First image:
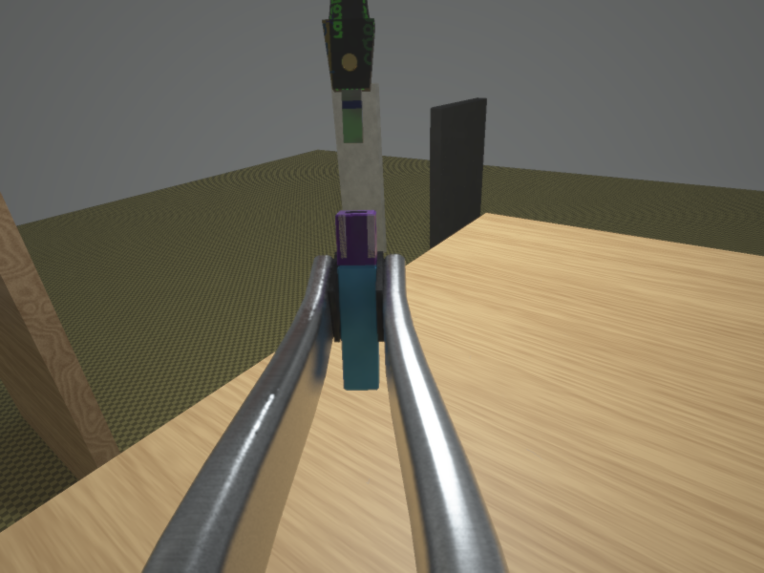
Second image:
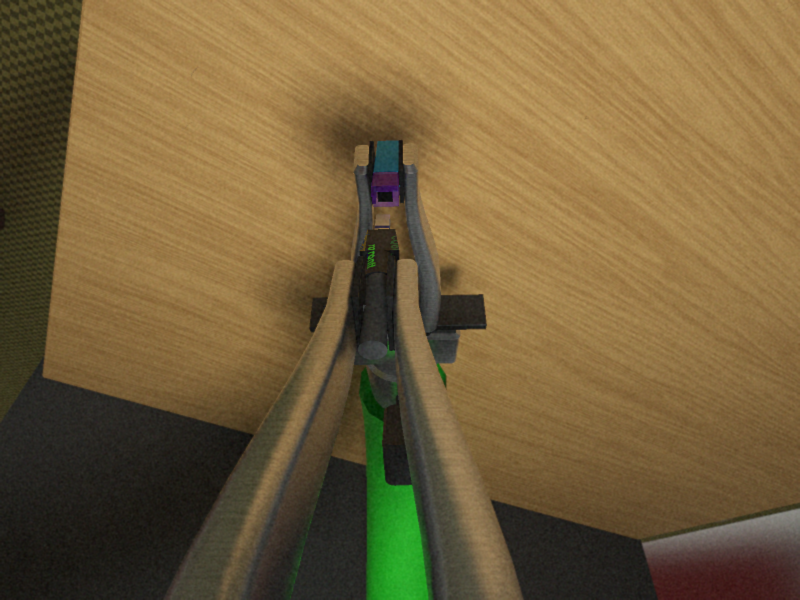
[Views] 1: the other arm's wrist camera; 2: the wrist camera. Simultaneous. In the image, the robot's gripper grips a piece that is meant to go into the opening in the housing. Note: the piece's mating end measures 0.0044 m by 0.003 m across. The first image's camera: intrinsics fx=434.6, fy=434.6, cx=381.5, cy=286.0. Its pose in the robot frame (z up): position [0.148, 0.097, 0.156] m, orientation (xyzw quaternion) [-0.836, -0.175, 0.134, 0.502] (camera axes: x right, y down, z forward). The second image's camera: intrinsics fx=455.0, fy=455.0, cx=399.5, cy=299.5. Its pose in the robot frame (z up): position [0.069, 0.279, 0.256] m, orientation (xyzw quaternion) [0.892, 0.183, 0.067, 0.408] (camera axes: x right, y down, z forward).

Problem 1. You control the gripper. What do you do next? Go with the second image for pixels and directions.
It's lined up and straight, so guide it straight in.
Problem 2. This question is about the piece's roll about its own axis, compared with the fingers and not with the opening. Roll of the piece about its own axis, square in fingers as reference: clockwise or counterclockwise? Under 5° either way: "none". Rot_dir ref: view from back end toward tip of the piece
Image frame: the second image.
none
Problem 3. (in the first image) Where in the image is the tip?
(353, 143)
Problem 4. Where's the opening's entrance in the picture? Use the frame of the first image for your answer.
(356, 212)
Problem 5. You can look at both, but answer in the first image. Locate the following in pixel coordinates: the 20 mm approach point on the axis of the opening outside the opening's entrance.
(353, 124)
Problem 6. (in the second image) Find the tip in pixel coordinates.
(383, 218)
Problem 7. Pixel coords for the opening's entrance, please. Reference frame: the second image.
(385, 196)
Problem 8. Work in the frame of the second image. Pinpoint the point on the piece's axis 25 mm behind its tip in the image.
(379, 261)
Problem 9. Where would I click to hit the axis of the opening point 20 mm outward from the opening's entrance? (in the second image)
(382, 224)
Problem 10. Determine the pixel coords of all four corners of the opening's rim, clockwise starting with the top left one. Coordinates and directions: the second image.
(377, 192), (392, 191), (392, 201), (378, 201)
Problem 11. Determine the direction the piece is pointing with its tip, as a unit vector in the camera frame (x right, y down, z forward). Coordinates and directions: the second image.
[0.01, -0.62, 0.79]
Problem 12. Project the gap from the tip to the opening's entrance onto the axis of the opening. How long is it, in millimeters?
15.9 mm
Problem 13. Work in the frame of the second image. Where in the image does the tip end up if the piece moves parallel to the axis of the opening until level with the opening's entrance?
(385, 196)
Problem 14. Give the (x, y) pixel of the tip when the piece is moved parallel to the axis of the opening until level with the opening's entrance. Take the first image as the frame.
(356, 212)
